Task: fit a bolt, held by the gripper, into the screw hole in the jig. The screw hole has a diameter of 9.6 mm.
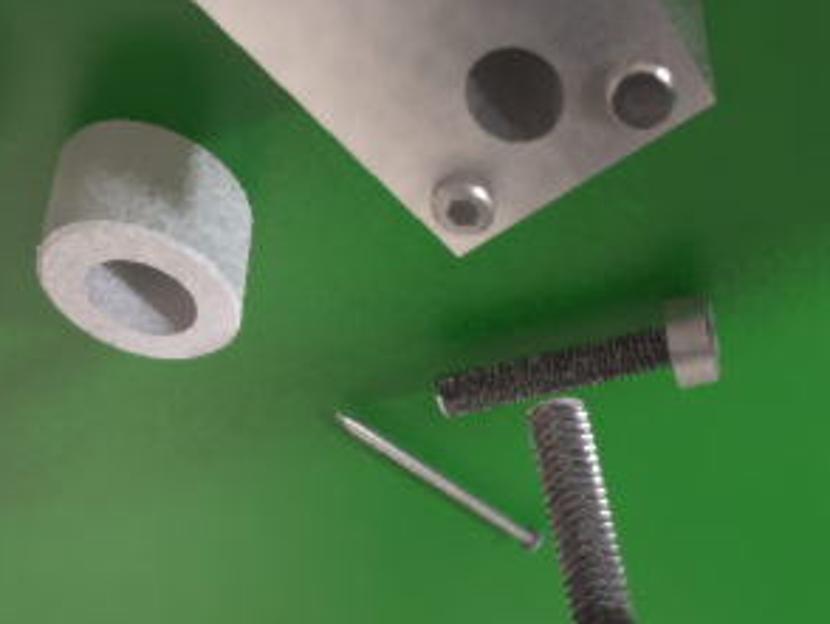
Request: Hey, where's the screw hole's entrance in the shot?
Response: [515, 97]

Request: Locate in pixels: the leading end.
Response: [554, 409]

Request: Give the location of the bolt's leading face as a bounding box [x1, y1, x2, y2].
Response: [525, 395, 584, 423]

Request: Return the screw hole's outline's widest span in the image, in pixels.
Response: 103 px

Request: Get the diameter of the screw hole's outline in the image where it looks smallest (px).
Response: 93 px

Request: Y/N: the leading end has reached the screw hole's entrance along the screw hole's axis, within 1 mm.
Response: No

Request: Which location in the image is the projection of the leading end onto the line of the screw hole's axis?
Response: [517, 167]

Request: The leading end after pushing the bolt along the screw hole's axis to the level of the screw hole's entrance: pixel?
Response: [551, 351]

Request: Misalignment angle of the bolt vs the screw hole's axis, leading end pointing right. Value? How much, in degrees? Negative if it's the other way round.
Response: -10

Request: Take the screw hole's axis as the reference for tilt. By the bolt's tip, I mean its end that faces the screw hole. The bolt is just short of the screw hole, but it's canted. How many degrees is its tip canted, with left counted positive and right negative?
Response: +10°

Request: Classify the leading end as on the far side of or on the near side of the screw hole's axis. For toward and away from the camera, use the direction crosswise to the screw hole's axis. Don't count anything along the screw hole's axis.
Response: Far side

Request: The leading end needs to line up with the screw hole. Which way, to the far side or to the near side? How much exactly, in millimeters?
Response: Near side, 35 mm

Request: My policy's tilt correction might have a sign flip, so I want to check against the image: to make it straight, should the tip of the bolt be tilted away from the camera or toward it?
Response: The tip should be tilted away from the camera.
